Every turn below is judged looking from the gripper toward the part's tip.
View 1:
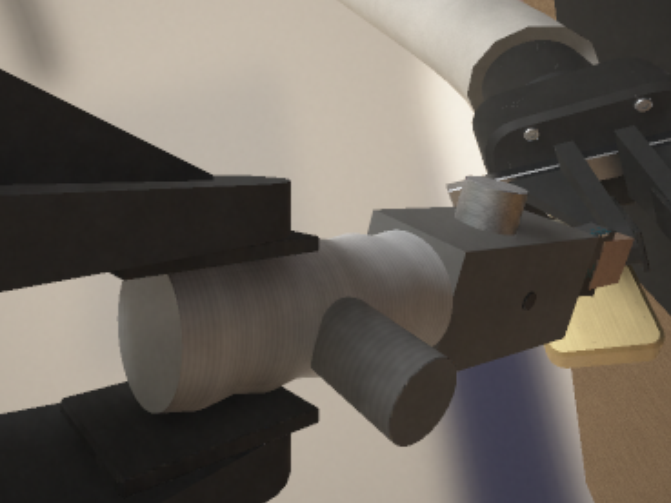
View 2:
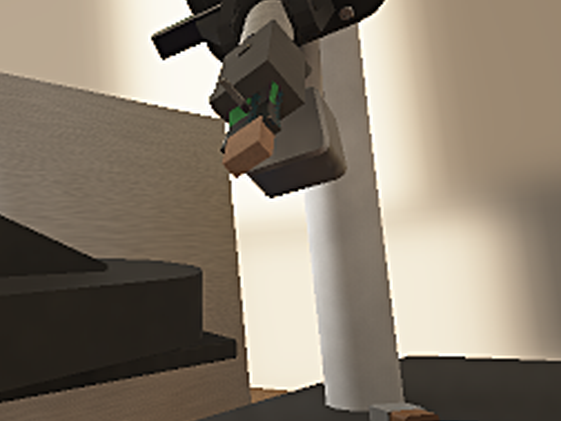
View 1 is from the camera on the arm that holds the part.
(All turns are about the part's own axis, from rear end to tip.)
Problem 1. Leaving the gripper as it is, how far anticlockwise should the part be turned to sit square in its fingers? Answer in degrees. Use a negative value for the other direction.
14.8

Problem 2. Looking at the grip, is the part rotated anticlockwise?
No

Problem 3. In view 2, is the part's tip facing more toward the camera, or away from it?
Toward
